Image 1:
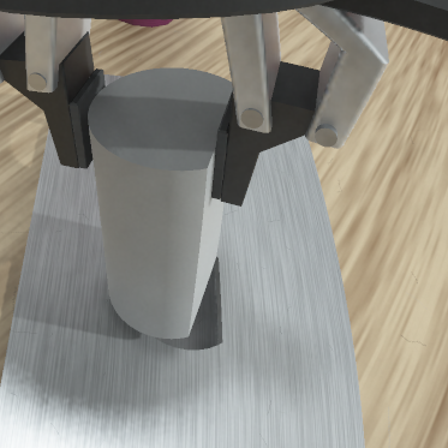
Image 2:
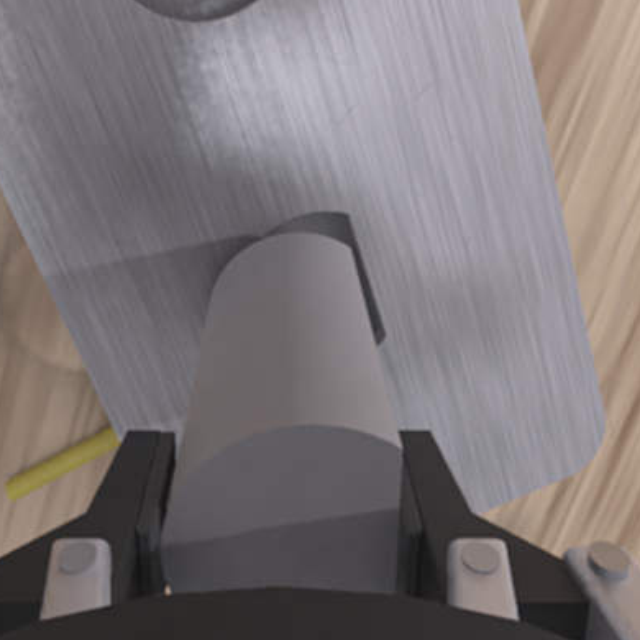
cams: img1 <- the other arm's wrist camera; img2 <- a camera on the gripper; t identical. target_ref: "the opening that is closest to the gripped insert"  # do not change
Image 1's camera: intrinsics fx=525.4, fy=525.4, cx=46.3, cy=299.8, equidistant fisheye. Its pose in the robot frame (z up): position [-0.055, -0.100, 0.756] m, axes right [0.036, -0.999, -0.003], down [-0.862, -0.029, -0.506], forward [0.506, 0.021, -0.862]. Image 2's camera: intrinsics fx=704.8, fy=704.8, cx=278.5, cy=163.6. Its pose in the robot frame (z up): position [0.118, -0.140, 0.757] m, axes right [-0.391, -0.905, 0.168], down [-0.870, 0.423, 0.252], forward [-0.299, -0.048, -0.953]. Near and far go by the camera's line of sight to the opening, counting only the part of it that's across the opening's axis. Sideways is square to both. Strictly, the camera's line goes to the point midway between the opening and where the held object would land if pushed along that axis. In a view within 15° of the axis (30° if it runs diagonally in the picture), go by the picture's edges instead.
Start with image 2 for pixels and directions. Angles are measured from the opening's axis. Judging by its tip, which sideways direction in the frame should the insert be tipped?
Left
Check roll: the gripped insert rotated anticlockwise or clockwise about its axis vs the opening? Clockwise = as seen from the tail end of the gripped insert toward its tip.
Clockwise
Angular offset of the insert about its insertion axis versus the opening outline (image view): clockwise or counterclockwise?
clockwise
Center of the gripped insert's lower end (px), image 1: (169,284)
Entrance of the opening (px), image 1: (187,294)
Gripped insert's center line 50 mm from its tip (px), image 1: (174,173)
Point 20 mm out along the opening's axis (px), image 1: (201,261)
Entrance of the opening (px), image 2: (321,294)
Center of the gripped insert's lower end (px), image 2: (297,315)
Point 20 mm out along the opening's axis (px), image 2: (342,334)
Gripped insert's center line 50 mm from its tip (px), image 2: (305,459)
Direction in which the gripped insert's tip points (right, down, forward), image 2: [0.00, -0.26, 0.96]
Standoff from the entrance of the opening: 5.0 mm
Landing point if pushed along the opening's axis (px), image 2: (293,306)
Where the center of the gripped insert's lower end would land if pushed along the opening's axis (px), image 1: (166,292)
